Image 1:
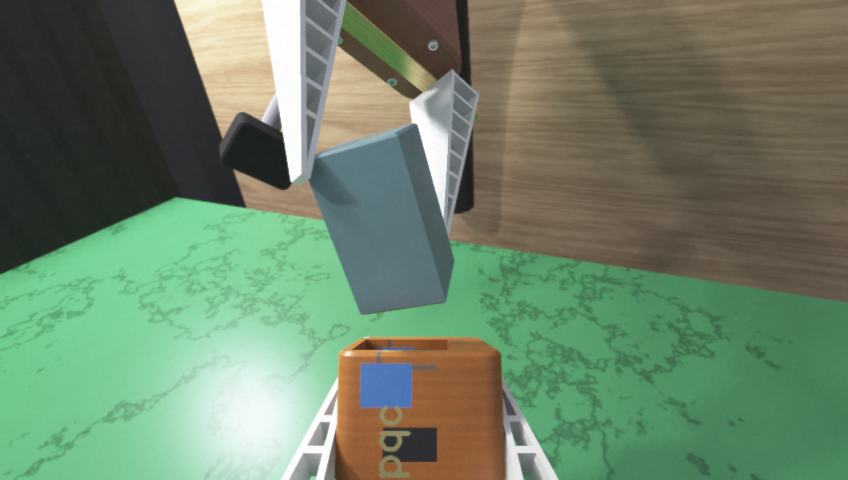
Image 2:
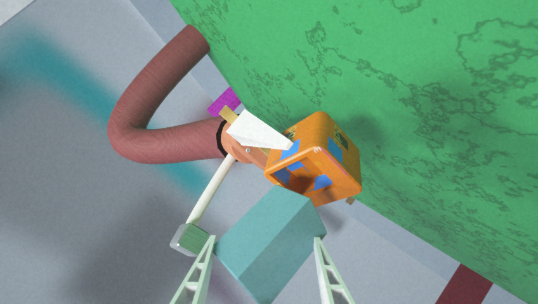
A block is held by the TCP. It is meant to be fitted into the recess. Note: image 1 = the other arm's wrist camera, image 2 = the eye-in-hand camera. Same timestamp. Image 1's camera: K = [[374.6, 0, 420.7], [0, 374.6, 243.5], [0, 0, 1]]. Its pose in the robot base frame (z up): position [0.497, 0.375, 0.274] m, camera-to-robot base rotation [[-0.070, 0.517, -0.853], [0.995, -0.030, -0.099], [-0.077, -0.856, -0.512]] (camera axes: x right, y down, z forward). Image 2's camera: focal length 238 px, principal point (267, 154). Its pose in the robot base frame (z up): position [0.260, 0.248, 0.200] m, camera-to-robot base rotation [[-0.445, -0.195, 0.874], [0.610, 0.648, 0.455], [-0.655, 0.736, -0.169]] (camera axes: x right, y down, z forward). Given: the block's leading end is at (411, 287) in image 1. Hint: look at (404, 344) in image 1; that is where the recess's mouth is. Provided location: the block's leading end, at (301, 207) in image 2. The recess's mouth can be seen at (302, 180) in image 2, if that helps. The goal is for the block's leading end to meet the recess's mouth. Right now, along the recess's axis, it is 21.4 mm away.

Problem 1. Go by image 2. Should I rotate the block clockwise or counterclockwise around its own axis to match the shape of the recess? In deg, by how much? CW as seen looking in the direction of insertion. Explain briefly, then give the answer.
Across its tip, its midline runs from (286, 200) to (318, 215)
Matched to the recess, that would run from (288, 204) to (316, 210)
So it's rolled about 14° clockwise
So: counterclockwise, 14°
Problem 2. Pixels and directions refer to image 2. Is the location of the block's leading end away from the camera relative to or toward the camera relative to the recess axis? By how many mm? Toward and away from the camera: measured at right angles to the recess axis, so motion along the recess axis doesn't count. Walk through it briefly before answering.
Image 2: tip at (301, 207), recess at (302, 180)
Image 1: tip at (411, 287), recess at (404, 344)
Let g be the gap along the axis, d the offset away from image 2's camera, and s the offset to the right in image 2
s ≈ 1.8 mm
In image 2 it looks 17.7 mm out along the axis: 0.78 g + 0.63 d = 17.7
In image 1 it looks 21.2 mm out along the axis: 0.99 g - 0.08 d + 0.08 s = 21.2
Solving: g = 21.4 mm, d = 1.6 mm
So: away, 1.6 mm
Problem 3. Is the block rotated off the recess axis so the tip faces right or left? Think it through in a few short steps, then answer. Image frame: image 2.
Tip at (301, 207)
50 mm back along its center line: (246, 267)
If it were straight, that would be at (290, 289)
The difference has a component of 47.9 px left
At about 1.82 px/mm, that's 47.9 / 1.82 = 26.3 mm
Its back end leans asin(26.3 / 50) = 32° that way, so its tip points right
So: right
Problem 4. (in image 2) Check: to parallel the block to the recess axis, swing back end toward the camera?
yes
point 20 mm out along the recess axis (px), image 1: (405, 291)
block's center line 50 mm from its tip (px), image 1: (371, 163)
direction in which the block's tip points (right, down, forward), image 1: [0.27, 0.90, 0.34]
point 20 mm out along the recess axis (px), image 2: (299, 203)
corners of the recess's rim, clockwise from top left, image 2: (269, 174), (306, 156), (337, 186), (299, 199)
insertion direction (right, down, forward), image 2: [0.21, -0.70, 0.68]
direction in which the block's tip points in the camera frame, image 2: [0.69, -0.61, 0.40]
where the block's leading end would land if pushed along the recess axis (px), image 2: (304, 182)
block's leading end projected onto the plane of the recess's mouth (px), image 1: (411, 344)
